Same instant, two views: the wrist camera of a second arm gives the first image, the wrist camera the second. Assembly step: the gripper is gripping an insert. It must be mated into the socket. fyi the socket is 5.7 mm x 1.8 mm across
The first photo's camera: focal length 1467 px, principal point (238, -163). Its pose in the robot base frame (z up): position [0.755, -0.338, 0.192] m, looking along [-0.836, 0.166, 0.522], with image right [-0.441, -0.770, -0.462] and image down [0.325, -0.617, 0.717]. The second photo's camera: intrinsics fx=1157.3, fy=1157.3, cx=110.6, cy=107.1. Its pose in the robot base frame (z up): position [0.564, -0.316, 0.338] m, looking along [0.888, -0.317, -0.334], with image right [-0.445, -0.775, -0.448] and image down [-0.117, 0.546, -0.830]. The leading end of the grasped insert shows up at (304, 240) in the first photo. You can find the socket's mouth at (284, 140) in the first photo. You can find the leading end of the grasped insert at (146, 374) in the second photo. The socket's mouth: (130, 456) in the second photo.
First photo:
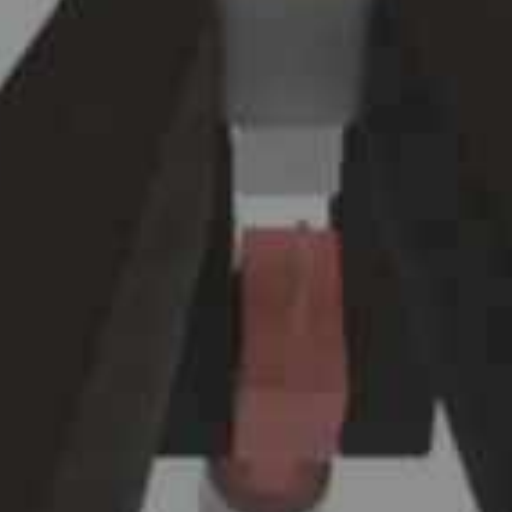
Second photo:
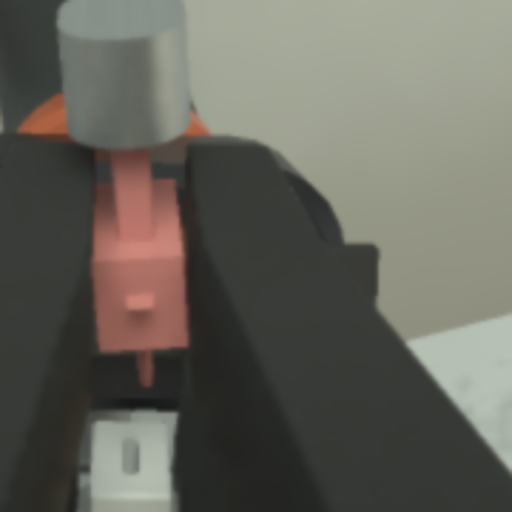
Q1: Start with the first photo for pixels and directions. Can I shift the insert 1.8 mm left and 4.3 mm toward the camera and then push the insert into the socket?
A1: Not yet. That move goes the wrong way. Swing the insert's back end 5° right, pivoting on its tip. Move the insert 1.8 mm left and 4.3 mm away from the camera. Then push it straight in.
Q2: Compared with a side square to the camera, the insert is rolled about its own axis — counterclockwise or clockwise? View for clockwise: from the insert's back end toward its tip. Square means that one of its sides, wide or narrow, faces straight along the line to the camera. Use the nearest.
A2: clockwise
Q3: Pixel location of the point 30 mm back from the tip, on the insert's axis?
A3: (267, 447)
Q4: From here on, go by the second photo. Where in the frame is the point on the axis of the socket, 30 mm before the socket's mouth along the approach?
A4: (137, 191)
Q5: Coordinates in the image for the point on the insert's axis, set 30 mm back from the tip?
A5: (127, 105)
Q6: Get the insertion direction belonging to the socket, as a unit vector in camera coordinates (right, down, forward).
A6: [-0.02, 0.92, 0.38]
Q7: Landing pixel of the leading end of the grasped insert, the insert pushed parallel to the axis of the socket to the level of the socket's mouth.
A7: (144, 428)
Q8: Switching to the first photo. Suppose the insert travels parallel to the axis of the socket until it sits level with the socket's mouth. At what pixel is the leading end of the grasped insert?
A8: (306, 184)
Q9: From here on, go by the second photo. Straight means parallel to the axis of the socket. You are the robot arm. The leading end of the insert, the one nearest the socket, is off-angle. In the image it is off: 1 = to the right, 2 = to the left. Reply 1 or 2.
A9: 1
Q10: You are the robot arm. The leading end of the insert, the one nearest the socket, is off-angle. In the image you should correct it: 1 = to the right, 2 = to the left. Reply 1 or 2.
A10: 2
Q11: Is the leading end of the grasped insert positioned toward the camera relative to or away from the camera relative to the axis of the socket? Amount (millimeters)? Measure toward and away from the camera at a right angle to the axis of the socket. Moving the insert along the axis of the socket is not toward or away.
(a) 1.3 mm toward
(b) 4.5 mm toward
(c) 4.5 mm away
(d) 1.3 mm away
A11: c
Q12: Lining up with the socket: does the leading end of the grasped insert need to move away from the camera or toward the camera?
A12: toward
